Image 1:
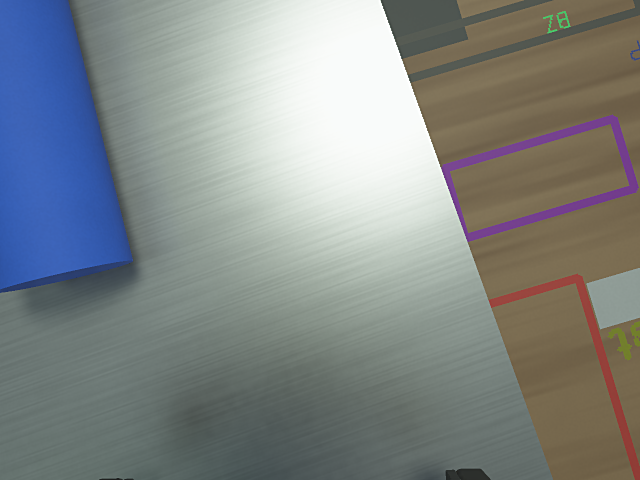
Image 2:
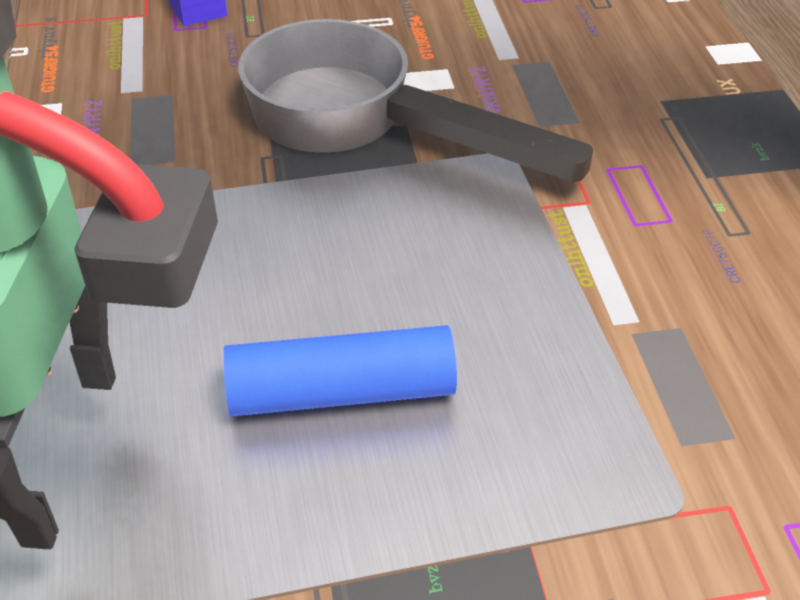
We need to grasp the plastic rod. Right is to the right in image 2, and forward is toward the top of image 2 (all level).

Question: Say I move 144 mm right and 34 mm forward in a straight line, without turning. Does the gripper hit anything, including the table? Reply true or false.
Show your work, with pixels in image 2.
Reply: Path of the gripper's tip: (71, 455) to (392, 397)
Height above the table: 30 mm to 30 mm
After 52 mm, a finger hits the plastic rod at (224, 351).
Answer: true
